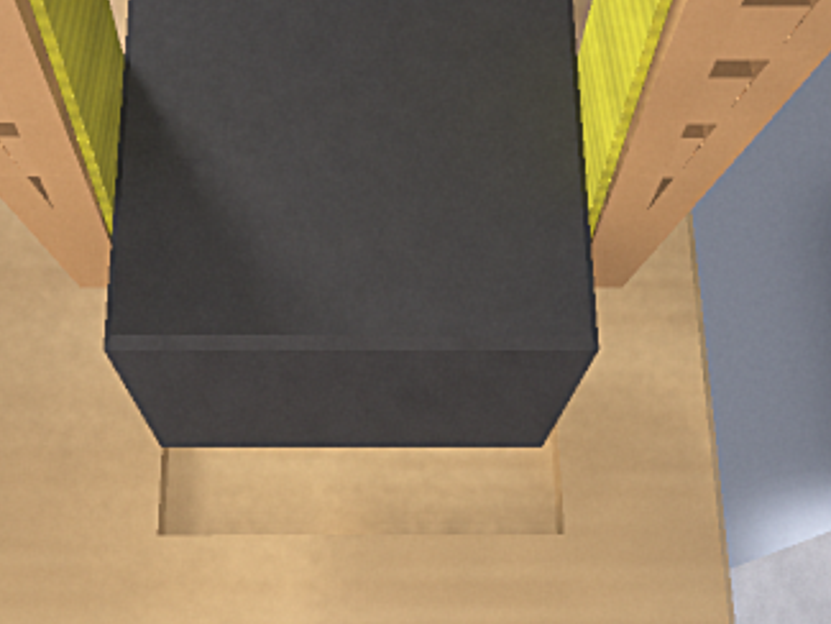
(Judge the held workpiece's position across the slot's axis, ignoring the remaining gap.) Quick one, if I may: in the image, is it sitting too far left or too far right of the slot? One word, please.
left

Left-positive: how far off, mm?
1.0 mm

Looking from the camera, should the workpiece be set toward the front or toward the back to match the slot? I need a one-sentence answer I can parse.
It should be set toward the front.

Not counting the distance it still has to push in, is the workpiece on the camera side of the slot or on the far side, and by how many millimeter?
On the far side, 1.1 mm.

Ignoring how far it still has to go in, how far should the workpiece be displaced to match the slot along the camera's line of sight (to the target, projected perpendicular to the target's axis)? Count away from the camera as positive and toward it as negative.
-1.1 mm
